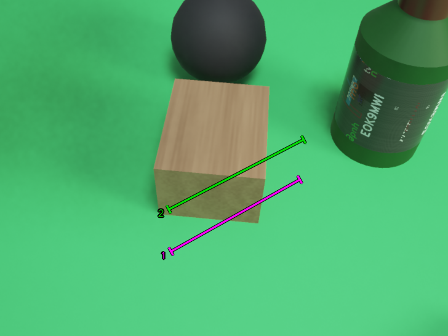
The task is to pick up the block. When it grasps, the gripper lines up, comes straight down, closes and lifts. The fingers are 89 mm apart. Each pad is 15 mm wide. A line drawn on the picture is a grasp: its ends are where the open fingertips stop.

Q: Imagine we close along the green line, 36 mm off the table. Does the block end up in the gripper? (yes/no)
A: no
